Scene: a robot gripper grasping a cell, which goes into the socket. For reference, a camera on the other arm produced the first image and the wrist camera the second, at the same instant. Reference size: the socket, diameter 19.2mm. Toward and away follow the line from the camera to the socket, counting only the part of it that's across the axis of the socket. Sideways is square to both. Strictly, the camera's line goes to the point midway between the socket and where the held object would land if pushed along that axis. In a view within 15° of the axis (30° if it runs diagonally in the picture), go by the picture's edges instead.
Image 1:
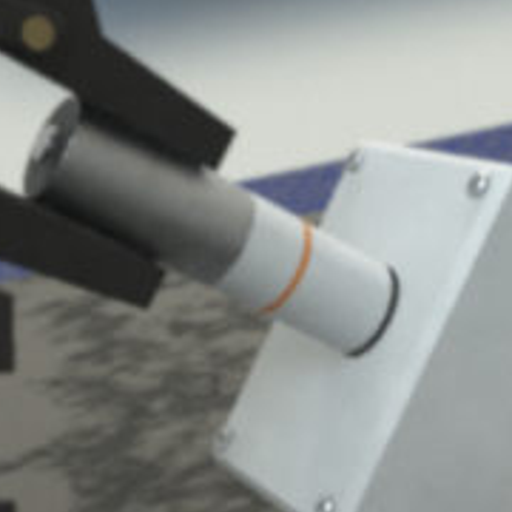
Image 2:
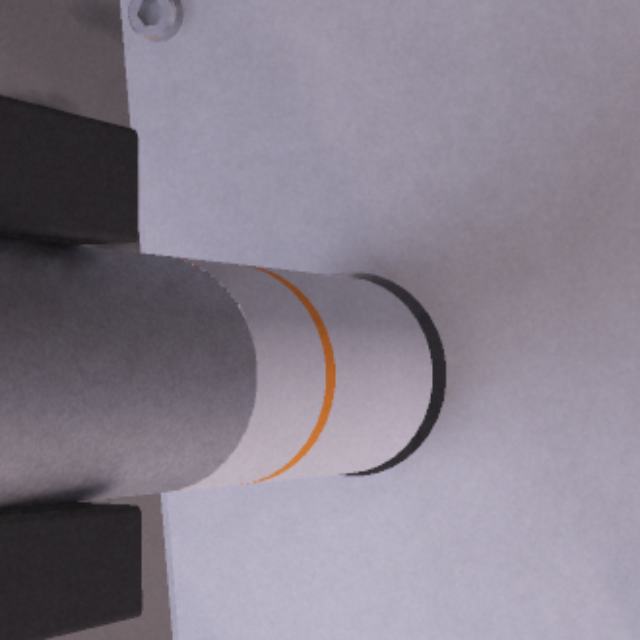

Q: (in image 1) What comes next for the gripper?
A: It's lined up and straight, so slide it straight in.
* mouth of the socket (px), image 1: (366, 311)
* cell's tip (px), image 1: (361, 308)
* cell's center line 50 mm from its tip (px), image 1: (130, 188)
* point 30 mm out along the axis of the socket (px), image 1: (236, 244)
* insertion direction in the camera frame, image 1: [0.73, 0.32, 0.60]
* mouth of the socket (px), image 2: (352, 374)
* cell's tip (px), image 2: (344, 375)
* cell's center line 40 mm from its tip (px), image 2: (79, 374)
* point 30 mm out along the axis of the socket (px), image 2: (171, 373)
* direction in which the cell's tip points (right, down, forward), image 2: [0.26, -0.04, 0.96]
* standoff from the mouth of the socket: 1.4 mm
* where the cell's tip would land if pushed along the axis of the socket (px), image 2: (351, 375)
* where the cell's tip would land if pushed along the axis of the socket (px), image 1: (367, 311)
